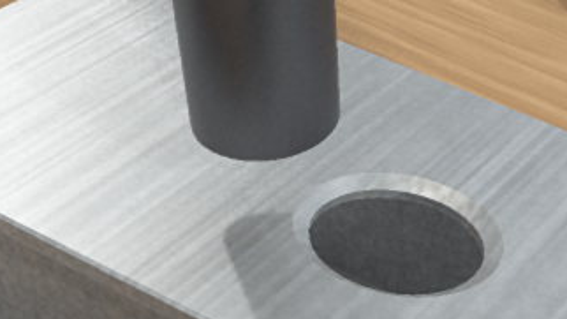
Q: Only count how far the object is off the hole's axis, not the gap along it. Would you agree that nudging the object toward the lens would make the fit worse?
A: No
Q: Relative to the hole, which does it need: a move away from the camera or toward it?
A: toward
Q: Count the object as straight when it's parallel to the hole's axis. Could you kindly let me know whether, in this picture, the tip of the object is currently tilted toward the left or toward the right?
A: The tip is tilted toward the right.
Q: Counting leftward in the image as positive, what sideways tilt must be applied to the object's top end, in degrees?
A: -9°
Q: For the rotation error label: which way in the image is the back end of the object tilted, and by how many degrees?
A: Left, 9°
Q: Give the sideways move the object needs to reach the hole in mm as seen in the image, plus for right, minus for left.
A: +16.6 mm
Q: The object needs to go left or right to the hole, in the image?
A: Right
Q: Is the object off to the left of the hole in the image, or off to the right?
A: It's off to the left.
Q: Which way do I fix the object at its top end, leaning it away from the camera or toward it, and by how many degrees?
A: Away from the camera, 6°
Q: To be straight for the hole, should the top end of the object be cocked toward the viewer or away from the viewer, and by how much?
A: Away from the viewer, 6°
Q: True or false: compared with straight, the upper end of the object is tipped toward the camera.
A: True
